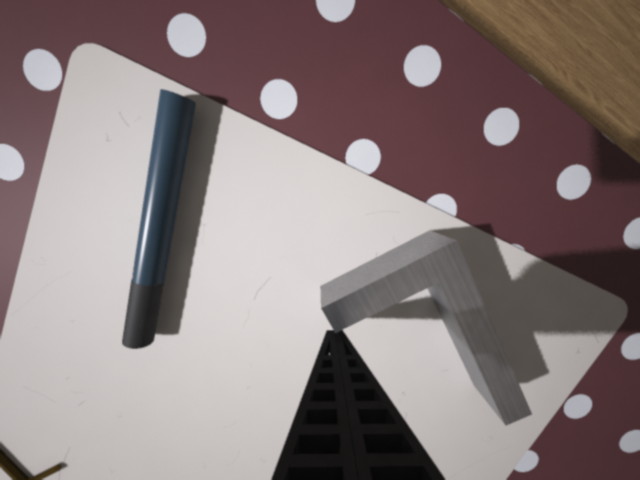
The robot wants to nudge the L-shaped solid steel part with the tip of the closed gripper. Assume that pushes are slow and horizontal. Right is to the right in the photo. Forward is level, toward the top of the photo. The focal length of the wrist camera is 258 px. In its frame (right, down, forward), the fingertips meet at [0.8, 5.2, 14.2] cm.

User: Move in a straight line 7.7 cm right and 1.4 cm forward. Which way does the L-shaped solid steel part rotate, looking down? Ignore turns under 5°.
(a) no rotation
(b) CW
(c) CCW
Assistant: a

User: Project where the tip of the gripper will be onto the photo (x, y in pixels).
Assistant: [475, 311]

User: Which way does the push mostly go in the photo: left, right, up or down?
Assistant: right

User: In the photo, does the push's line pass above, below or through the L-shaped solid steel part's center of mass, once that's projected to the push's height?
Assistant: Through it
